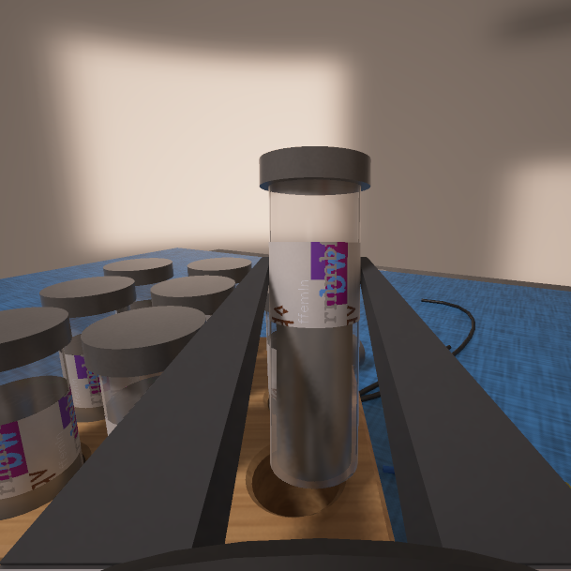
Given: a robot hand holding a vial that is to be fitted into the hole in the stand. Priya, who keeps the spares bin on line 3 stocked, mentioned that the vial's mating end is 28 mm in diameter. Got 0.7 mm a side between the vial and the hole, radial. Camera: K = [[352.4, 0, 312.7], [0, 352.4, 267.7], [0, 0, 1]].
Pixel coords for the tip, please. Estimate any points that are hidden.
[314, 461]

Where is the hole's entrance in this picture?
[296, 472]

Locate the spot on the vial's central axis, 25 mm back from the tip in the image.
[314, 385]

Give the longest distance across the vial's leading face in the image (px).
79

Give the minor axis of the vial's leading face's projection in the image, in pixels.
48

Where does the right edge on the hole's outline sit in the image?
[340, 470]

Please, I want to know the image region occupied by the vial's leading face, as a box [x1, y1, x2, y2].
[274, 440, 353, 488]

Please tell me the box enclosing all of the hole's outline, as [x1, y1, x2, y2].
[251, 441, 340, 511]

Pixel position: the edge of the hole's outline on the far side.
[297, 441]

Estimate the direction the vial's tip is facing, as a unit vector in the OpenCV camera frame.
[0.00, 1.00, 0.07]

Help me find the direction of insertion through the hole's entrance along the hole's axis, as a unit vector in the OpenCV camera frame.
[0.01, 0.98, 0.22]

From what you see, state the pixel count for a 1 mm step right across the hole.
3.0

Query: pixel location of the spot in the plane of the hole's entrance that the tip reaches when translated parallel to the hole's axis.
[314, 477]

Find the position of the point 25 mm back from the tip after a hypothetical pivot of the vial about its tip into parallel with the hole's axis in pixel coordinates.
[313, 391]

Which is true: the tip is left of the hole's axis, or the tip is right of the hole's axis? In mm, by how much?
5.8 mm right

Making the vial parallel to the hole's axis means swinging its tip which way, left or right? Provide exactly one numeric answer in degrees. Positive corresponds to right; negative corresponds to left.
+1

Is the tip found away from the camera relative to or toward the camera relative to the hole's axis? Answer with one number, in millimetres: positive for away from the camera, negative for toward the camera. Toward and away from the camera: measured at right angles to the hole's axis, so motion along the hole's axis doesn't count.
-2.6

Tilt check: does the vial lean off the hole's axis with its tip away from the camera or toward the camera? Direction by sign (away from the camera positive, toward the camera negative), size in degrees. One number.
-9

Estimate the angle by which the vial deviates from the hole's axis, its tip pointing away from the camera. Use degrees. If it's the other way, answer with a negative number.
-9
